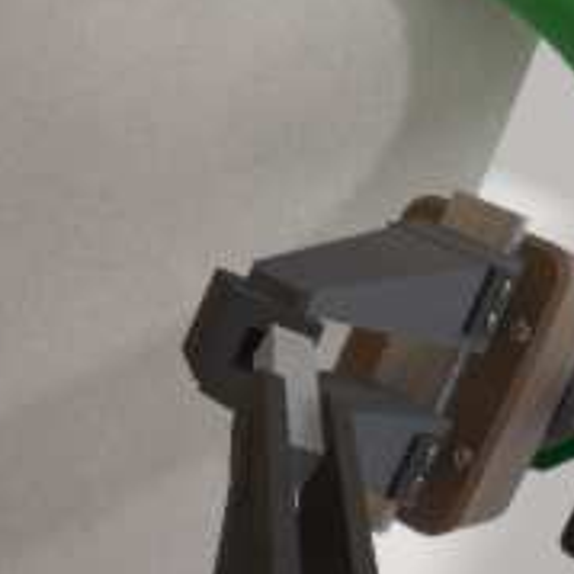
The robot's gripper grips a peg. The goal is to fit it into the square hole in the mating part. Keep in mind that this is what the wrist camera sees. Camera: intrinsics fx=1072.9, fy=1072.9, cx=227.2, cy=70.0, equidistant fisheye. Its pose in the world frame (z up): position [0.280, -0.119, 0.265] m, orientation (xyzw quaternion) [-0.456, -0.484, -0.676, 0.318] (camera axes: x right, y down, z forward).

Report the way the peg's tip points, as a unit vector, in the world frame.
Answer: [-0.01, 1.00, 0.00]

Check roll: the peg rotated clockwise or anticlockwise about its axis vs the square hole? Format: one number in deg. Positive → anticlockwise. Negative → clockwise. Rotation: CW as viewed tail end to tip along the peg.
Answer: 0

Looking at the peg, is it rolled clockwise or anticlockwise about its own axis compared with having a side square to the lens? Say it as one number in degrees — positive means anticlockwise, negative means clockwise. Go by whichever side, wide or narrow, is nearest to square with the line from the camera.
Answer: -29

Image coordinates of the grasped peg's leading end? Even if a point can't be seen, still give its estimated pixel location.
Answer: [282, 348]

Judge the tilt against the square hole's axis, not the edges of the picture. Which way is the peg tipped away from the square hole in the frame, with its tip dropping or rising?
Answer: rising

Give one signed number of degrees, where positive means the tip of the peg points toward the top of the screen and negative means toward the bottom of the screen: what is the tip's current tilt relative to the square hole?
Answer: 20

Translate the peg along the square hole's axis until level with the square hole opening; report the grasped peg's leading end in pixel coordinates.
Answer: [269, 330]

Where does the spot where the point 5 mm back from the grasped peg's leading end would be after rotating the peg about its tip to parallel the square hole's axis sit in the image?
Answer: [289, 356]

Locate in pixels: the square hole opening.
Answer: [260, 353]

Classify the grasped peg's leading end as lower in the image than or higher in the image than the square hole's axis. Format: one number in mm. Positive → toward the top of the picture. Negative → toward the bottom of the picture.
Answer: 4.2

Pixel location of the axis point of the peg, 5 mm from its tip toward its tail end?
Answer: [284, 365]

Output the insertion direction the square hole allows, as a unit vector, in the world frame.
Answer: [0.36, 0.93, -0.02]

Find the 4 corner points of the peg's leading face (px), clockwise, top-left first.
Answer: [272, 323], [313, 339], [292, 371], [253, 356]
